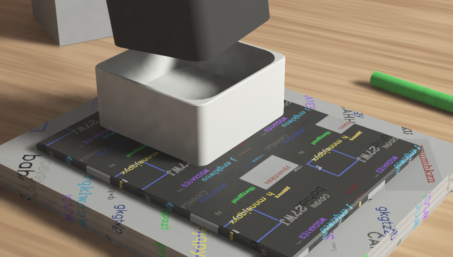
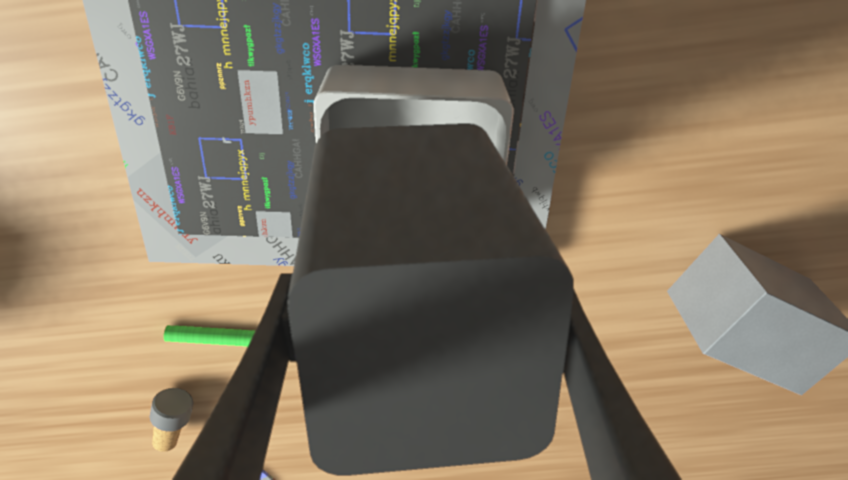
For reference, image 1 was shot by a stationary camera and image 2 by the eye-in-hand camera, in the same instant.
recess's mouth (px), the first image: (190, 61)
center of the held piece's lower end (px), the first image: (192, 29)
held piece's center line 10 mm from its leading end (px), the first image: (189, 6)
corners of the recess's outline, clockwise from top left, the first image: (95, 66), (183, 24), (284, 55), (199, 104)
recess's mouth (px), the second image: (411, 185)
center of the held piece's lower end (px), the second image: (405, 206)
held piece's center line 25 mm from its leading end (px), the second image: (412, 249)
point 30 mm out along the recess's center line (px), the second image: (410, 236)
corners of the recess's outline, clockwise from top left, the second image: (317, 95), (510, 103), (490, 260), (326, 255)
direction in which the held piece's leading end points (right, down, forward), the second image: [-0.10, -0.48, 0.87]
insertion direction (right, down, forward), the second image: [-0.01, -0.54, 0.84]
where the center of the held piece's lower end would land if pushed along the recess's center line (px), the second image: (406, 184)
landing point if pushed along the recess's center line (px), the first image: (193, 62)
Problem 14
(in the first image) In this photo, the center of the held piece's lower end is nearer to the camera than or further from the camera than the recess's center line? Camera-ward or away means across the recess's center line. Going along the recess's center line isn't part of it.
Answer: nearer
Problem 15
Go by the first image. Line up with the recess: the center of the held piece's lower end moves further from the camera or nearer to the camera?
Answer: further
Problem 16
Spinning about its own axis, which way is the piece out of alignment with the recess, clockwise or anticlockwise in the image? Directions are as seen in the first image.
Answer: It's out anticlockwise.
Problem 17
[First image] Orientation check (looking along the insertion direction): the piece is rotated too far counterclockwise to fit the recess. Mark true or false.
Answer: True
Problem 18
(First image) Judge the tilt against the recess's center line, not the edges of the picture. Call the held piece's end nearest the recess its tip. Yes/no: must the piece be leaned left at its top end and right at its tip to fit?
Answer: no
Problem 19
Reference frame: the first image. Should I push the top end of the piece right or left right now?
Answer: Right
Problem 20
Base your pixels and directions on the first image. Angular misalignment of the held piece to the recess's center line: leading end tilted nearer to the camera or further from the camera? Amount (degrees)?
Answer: 0°
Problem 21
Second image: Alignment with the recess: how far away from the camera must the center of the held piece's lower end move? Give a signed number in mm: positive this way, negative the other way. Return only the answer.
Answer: 0
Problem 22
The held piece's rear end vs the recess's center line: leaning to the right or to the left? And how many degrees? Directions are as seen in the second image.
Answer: 5° right
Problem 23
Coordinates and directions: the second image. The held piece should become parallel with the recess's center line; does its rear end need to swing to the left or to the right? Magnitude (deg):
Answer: 5° left
